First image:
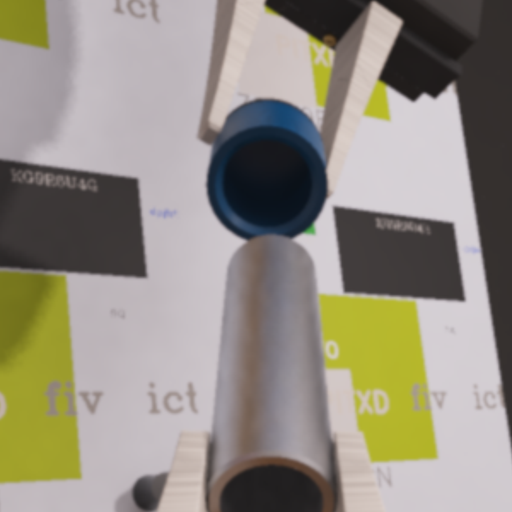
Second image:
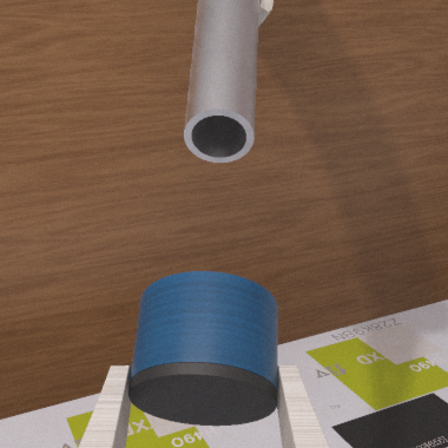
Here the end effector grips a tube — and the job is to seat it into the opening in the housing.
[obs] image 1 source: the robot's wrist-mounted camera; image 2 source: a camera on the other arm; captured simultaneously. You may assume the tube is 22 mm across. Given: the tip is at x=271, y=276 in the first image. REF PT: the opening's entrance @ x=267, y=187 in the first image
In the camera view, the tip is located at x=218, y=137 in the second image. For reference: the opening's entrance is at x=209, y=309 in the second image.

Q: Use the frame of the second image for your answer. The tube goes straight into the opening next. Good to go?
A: Yes. It's lined up and straight, so slide it straight in.
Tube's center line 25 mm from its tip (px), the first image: x=271, y=329
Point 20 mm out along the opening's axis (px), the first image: x=266, y=214
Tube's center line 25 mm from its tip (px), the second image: x=223, y=80
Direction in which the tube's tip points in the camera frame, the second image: [-0.07, 0.91, -0.41]
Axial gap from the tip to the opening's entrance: 60.3 mm
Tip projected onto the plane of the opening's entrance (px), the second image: x=206, y=305
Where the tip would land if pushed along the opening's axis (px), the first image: x=272, y=183
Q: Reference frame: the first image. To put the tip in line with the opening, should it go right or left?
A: Left
